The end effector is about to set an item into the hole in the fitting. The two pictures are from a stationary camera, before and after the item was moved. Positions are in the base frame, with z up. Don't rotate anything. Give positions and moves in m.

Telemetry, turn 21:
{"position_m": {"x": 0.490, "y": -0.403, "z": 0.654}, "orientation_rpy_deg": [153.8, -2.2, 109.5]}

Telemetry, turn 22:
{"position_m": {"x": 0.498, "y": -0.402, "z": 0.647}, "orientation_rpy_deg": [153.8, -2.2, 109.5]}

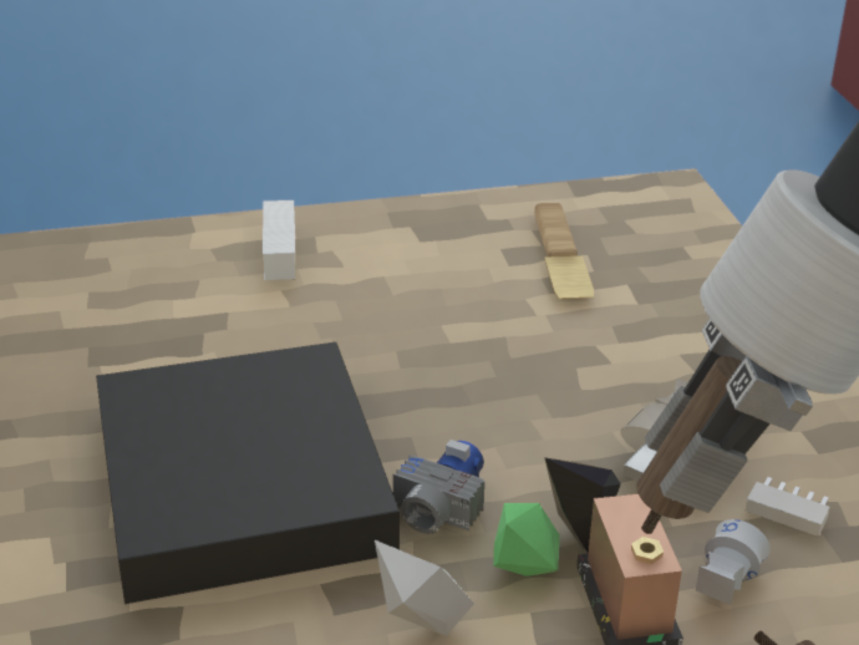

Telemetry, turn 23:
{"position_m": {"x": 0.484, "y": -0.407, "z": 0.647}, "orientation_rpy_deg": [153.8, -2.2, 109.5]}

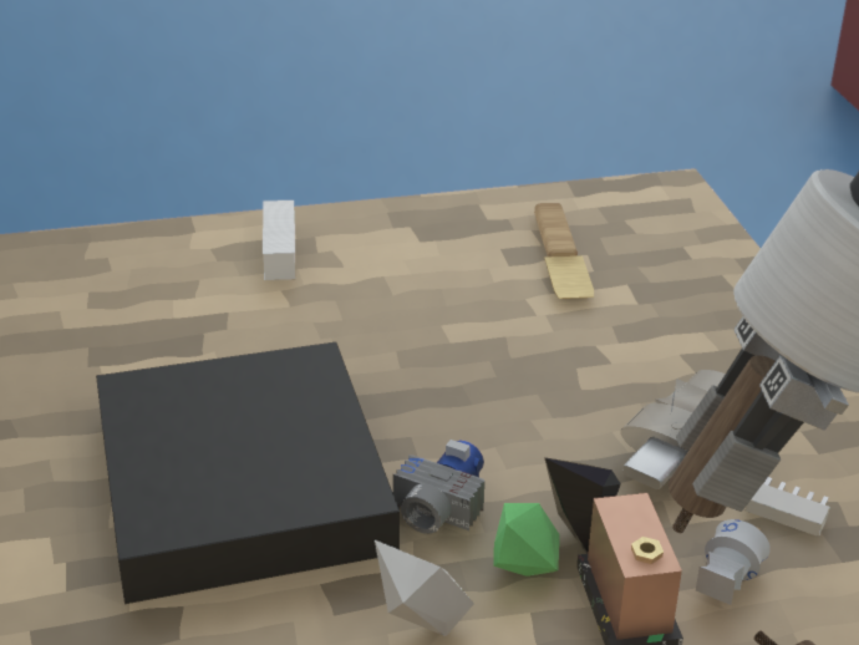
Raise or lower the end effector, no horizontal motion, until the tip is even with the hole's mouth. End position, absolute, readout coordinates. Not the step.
{"x": 0.484, "y": -0.407, "z": 0.633}

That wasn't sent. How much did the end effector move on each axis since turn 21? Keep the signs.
{"x": -0.006, "y": -0.004, "z": -0.007}

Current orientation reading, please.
[153.8, -2.2, 109.5]
